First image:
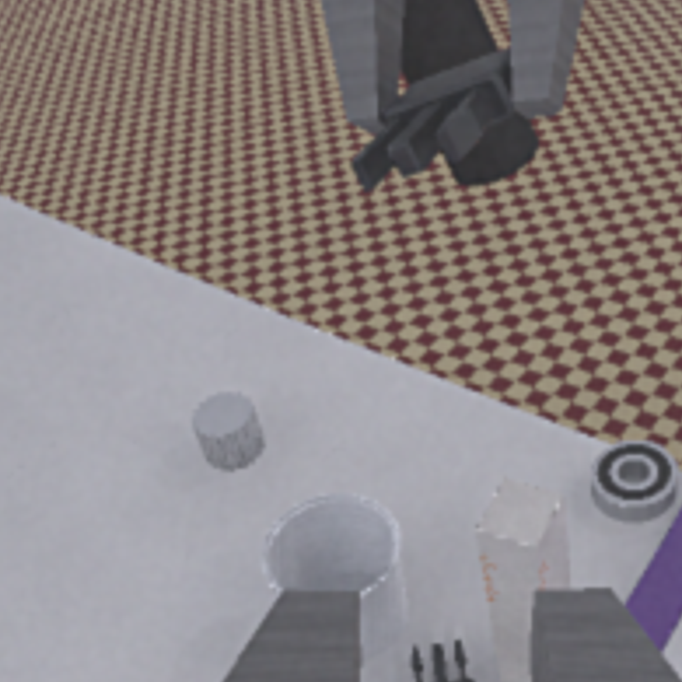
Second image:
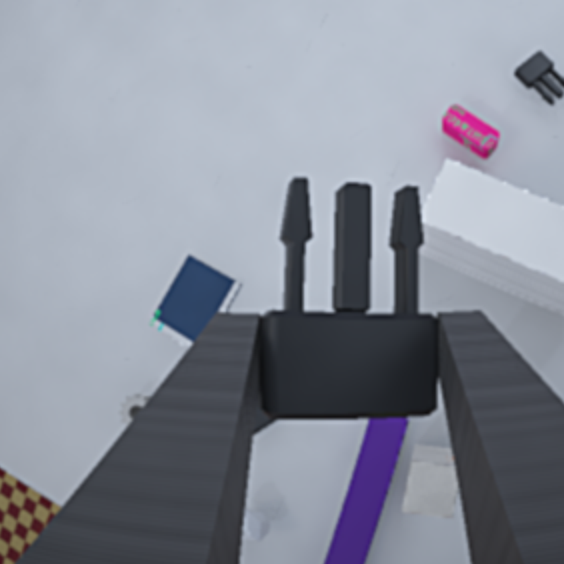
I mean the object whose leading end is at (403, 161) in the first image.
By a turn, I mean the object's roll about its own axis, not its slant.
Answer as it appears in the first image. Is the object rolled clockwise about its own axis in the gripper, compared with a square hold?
No
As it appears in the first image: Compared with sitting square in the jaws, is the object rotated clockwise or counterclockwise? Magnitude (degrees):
Counterclockwise, 13°
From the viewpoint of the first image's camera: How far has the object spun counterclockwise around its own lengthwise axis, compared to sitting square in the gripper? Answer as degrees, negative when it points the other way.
+13
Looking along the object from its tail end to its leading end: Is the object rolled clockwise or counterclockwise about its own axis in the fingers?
Clockwise
